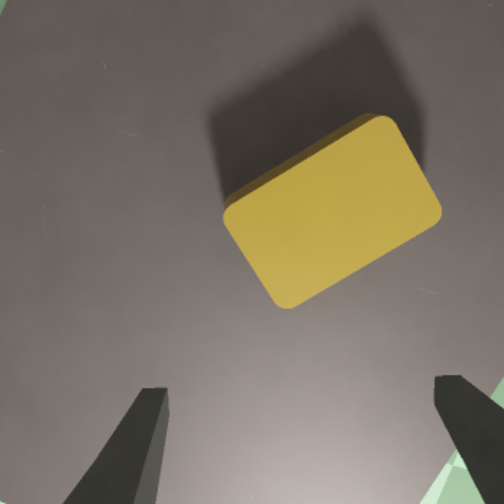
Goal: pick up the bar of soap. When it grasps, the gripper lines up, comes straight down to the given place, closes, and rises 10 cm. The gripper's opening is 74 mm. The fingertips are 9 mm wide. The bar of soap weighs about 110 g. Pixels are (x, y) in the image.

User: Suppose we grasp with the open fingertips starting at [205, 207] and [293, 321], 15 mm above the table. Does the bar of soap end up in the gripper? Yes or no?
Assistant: No
